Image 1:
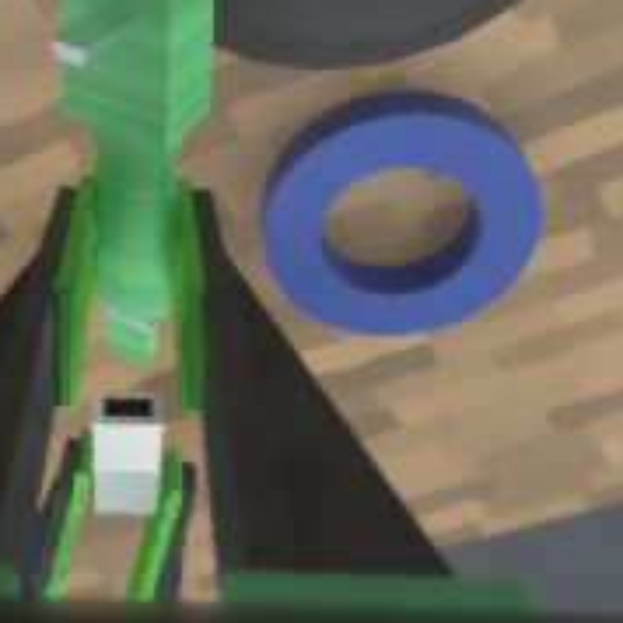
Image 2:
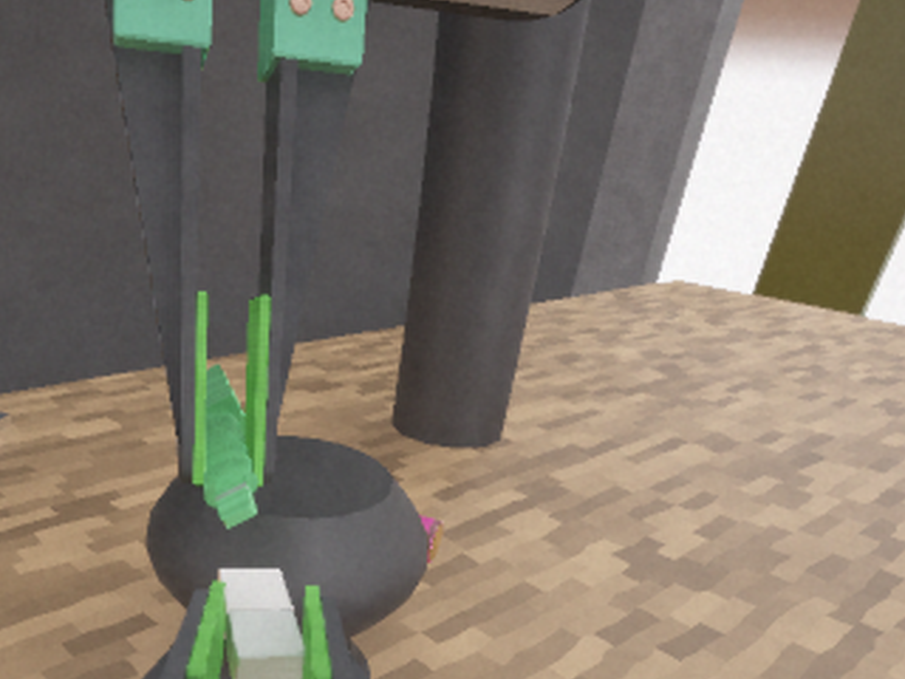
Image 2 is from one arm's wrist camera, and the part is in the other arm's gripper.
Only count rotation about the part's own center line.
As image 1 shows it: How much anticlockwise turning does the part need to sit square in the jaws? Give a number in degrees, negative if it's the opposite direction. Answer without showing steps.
31
